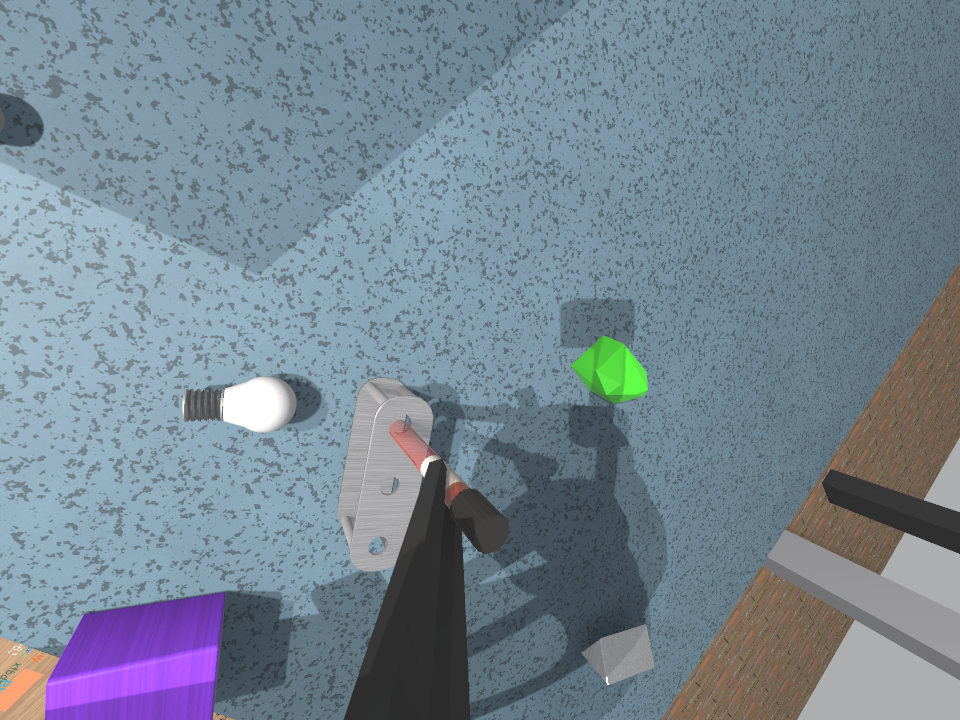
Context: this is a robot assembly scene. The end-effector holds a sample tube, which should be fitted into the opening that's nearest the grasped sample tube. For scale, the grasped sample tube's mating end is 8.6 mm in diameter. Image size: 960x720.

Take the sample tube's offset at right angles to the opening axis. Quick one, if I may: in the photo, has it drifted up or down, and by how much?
Down, 1.0 mm
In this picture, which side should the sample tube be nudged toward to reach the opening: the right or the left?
It should be nudged toward the right.
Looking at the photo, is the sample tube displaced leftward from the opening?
Yes
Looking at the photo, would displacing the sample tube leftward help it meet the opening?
No
